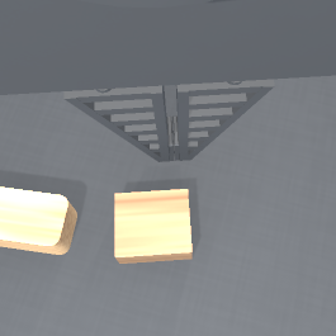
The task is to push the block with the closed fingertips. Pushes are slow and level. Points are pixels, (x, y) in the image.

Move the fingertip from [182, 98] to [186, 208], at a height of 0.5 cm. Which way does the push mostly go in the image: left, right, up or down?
down

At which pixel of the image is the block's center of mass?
[153, 226]

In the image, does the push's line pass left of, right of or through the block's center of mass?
Right of it

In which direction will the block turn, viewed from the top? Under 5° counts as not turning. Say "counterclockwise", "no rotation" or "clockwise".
clockwise
